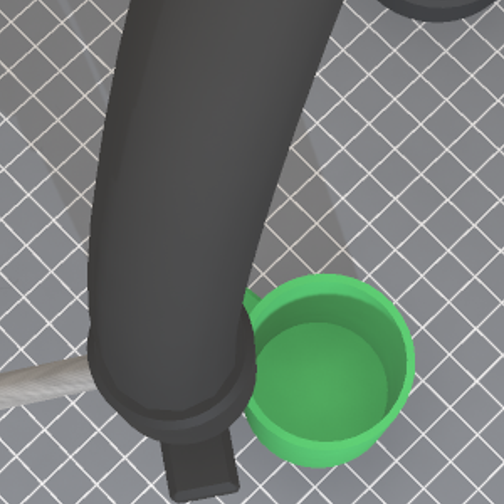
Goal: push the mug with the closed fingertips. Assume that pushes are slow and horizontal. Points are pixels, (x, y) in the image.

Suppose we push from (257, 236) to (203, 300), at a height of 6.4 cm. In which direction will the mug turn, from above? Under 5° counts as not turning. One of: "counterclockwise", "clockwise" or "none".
counterclockwise
